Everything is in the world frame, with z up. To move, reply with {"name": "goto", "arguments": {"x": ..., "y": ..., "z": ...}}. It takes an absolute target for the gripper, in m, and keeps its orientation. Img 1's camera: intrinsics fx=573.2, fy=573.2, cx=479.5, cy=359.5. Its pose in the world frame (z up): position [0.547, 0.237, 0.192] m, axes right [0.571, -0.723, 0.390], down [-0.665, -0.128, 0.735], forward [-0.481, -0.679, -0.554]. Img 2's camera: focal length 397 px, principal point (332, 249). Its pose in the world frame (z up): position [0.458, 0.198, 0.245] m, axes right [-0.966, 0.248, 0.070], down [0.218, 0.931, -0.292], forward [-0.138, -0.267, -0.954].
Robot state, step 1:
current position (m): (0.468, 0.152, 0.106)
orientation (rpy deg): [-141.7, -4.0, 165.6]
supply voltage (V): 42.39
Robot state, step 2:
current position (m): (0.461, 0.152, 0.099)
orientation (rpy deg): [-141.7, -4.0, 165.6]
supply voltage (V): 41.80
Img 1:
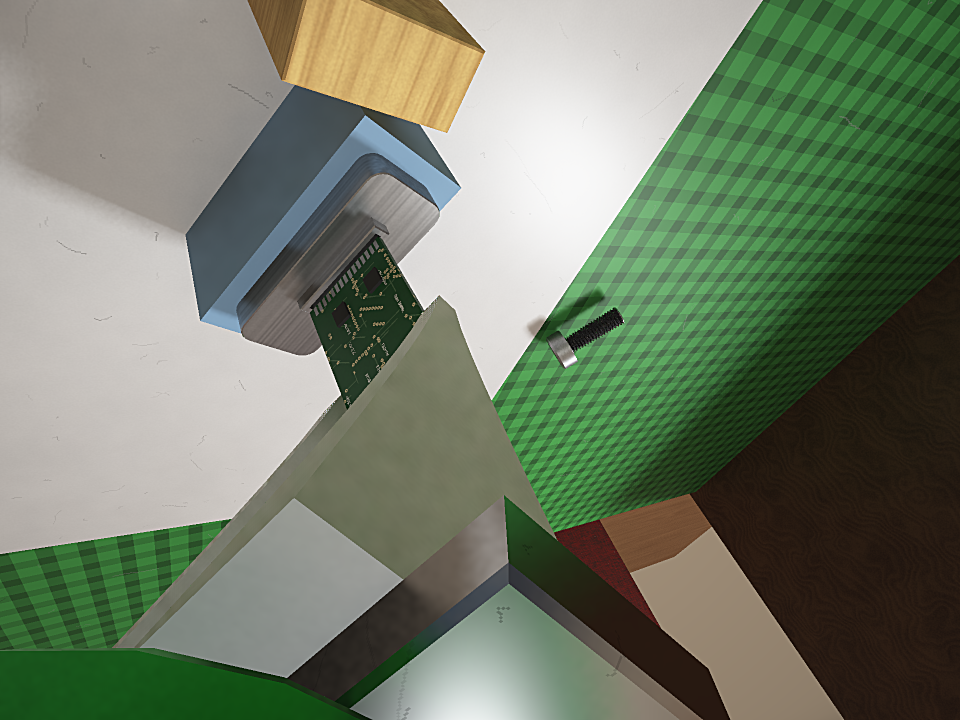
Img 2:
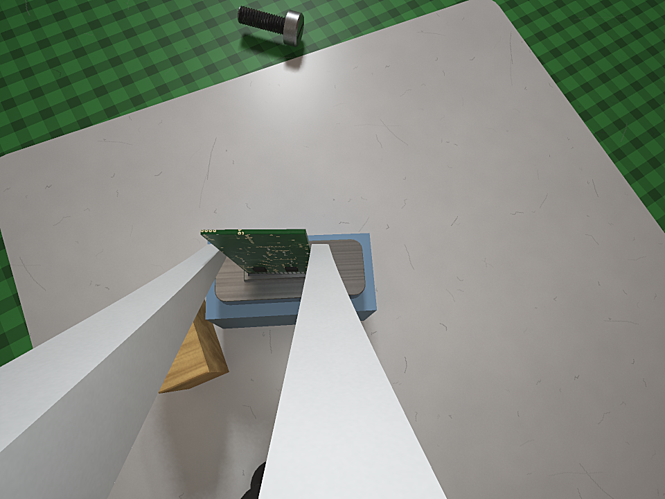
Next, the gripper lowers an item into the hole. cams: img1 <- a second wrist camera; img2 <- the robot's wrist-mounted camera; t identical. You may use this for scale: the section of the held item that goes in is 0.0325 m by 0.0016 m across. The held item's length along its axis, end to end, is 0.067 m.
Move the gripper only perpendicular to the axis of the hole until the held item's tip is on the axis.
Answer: {"name": "goto", "arguments": {"x": 0.461, "y": 0.152, "z": 0.099}}
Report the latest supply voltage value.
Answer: 41.80 V
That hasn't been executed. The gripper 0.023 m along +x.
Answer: {"name": "goto", "arguments": {"x": 0.484, "y": 0.152, "z": 0.099}}
